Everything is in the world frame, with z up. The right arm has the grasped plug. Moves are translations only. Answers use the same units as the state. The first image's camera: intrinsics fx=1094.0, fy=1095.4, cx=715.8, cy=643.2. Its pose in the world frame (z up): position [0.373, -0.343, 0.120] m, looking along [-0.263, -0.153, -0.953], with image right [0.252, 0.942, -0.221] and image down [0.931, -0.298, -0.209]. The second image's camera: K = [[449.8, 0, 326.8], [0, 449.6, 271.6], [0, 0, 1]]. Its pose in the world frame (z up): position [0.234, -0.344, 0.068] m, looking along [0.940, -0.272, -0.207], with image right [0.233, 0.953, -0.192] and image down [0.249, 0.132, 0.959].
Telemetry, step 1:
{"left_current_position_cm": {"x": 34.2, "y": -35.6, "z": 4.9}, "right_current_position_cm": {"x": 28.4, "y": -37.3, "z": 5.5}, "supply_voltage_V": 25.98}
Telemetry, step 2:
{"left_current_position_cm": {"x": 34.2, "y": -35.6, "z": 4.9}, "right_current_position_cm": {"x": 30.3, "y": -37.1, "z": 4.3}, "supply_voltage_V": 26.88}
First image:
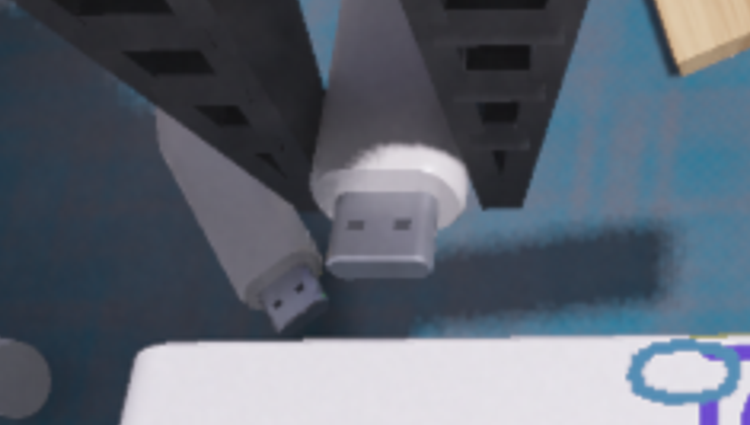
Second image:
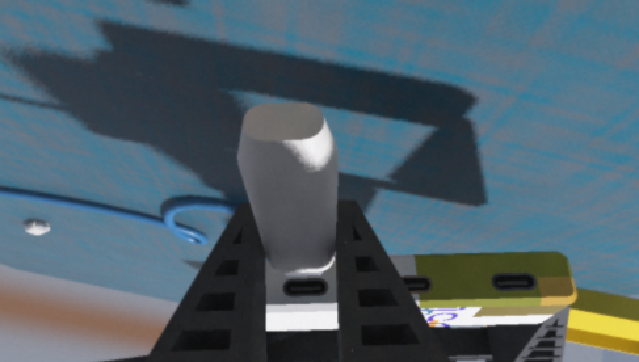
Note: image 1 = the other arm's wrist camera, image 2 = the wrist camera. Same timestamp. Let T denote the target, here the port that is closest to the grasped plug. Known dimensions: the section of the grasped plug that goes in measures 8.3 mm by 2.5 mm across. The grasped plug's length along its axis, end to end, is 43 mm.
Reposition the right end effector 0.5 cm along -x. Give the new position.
{"x": 29.8, "y": -37.1, "z": 4.3}
